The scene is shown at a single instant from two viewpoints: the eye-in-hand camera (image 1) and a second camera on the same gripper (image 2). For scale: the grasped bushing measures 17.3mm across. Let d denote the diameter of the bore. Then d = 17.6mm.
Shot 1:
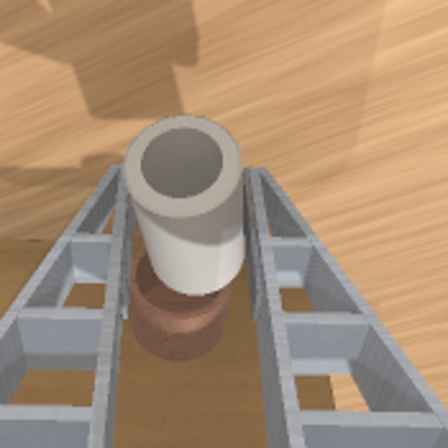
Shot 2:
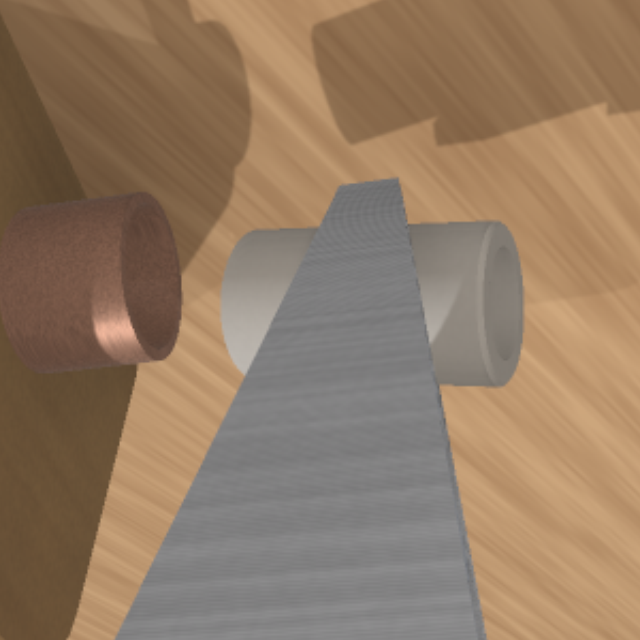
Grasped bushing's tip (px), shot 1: (196, 248)
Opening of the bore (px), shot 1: (179, 274)
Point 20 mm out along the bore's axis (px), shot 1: (182, 204)
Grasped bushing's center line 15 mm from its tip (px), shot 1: (189, 209)
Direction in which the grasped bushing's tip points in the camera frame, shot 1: [0.11, 0.57, 0.81]
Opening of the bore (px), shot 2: (153, 275)
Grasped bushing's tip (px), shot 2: (259, 303)
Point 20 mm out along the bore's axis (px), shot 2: (316, 255)
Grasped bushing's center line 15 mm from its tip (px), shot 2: (378, 303)
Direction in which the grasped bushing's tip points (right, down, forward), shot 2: [-0.92, 0.05, 0.40]
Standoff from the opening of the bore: 12.9 mm
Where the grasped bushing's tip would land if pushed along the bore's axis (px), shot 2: (154, 316)
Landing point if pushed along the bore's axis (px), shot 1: (193, 292)
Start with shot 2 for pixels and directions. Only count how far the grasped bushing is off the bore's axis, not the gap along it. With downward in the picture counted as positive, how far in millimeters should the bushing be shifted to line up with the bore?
-4.8 mm
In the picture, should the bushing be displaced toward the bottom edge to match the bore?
No
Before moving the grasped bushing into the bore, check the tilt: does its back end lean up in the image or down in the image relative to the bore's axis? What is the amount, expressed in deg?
5.3° down
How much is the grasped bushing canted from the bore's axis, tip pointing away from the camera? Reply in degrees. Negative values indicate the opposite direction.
+16.0
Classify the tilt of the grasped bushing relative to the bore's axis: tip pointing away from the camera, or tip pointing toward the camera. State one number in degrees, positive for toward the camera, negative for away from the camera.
-16.0
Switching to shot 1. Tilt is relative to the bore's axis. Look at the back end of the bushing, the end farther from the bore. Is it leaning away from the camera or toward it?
Toward it
